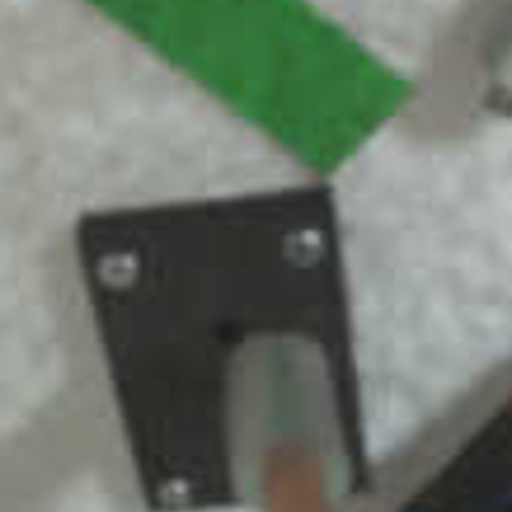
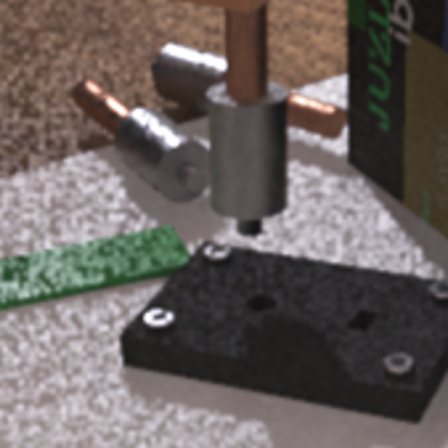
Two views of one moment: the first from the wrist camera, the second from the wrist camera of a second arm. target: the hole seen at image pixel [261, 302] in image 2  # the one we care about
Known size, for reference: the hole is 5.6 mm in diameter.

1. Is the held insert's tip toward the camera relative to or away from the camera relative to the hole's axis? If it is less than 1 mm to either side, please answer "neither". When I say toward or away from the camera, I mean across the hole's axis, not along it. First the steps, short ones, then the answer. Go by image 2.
Image 2: leading end at [250, 232], hole at [261, 302]
Image 1: leading end at [270, 348], hole at [226, 335]
Let g be the gap along the axis, d the offset away from image 2's camera, and s the offset to the right in image 2
s ≈ -1.4 mm
In image 2 it looks 13.1 mm out along the axis: 0.86 g + 0.51 d = 13.1
In image 1 it looks 6.2 mm across the axis (right is positive): 0.84 d + 0.55 s = 6.2
Solving: g = 10.3 mm, d = 8.3 mm
Final answer: away
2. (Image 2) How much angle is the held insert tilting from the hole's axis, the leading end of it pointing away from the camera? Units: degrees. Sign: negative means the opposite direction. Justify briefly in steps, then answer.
If it were straight, the held insert would be seen about 62° from end-on
It's seen about 66° from end-on
Its rear end leans 66 - 62 = 4° away from the camera, so its leading end points toward the camera
Final answer: -4
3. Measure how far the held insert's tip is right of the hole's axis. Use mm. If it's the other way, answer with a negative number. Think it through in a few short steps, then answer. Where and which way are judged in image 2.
Leading end at [250, 232], hole at [261, 302]
Gap along the axis ≈ 10.3 mm
Pushed straight in, it lands at [252, 280]
Its miss has a component of 7.7 px left
Scale that way ≈ 5.31 px/mm
Offset = 7.7 / 5.31 = 1.5 mm
Final answer: -1.5
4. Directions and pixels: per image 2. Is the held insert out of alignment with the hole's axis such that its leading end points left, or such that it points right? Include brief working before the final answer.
Leading end at [250, 232]
30 mm back along its center line: [247, 73]
If it were straight, that would be at [241, 77]
The difference has a component of 5.8 px right
At about 5.75 px/mm, that's 5.8 / 5.75 = 1.0 mm
Its rear end leans asin(1.0 / 30) = 2° that way, so its leading end points left
Final answer: left
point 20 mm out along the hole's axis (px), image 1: [225, 425]
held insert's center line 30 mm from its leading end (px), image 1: [295, 500]
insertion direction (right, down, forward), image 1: [-0.03, -0.39, 0.92]
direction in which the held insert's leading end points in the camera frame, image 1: [-0.11, -0.38, 0.92]
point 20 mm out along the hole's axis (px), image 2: [256, 204]
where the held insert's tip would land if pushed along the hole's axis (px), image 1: [269, 305]
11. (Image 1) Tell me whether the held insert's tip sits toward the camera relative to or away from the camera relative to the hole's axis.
toward
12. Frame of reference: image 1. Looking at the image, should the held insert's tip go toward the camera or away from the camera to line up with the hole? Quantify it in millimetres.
away, 5.6 mm
